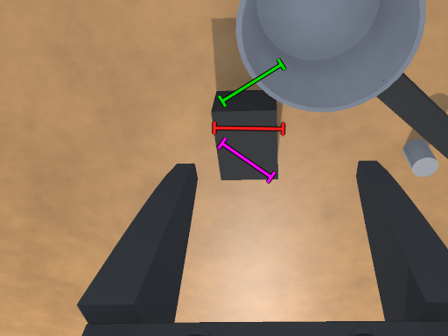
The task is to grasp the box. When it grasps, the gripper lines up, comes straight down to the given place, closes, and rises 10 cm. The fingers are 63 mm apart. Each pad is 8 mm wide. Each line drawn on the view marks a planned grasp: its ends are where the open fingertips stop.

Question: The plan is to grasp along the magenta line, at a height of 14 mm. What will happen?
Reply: A finger hits the box on the way in.
